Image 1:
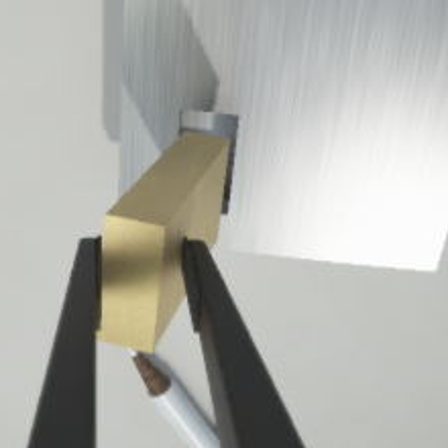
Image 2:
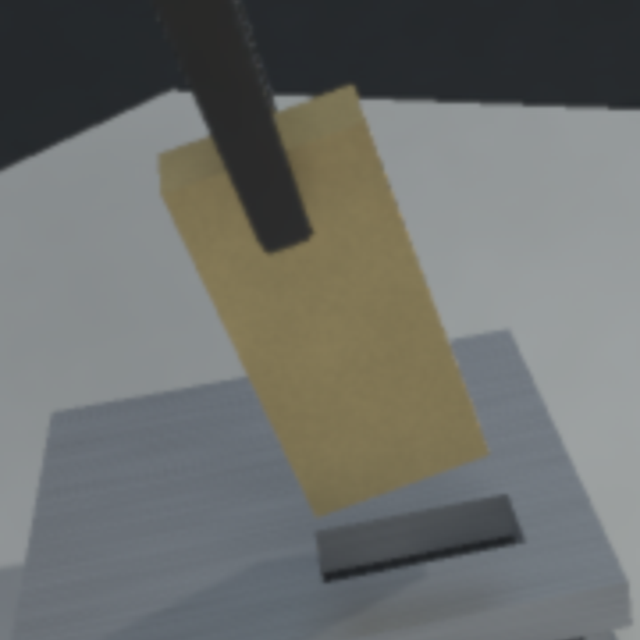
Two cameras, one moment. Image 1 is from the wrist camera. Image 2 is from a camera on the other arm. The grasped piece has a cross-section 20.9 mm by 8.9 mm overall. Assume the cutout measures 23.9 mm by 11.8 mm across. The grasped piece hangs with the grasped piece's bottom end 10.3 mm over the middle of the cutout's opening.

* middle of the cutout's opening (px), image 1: (204, 163)
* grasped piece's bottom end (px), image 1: (201, 186)
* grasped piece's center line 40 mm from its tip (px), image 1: (138, 274)
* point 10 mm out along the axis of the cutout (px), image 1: (200, 189)
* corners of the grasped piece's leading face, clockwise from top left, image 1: (184, 130), (230, 138), (217, 239), (174, 230)
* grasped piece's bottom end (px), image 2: (397, 462)
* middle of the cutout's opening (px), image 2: (418, 536)
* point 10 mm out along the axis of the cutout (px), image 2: (406, 463)
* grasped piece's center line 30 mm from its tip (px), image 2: (308, 254)
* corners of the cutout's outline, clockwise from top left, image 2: (314, 531), (507, 493), (526, 542), (322, 583)
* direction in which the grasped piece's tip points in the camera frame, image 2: [0.26, 0.77, 0.59]
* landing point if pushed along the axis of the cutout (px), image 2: (409, 538)
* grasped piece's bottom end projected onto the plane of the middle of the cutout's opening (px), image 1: (205, 159)
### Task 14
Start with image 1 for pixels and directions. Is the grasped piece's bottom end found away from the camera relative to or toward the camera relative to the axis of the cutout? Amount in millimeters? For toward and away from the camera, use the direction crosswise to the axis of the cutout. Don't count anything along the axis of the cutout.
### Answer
toward, 1 mm
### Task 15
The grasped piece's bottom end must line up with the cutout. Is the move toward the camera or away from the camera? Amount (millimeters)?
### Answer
away, 1 mm
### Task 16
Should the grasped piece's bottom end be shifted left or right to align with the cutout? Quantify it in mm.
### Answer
0 mm
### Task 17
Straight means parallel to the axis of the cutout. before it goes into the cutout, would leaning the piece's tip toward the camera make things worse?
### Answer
no
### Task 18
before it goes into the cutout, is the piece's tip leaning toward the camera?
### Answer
no
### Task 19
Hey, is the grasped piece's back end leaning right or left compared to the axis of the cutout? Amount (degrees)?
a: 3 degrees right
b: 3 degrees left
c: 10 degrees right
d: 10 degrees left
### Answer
d
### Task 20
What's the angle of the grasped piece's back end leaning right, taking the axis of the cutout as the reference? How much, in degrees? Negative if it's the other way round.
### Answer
-10
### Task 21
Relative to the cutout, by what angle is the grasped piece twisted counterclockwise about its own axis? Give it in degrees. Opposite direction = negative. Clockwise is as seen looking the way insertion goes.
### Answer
0
